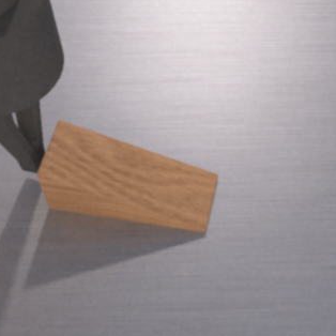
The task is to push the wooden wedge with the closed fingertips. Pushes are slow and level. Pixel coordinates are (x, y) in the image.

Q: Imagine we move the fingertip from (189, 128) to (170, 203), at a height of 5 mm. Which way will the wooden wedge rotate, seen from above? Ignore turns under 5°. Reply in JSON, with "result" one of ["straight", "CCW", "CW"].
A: {"result": "CW"}

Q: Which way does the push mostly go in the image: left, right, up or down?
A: down
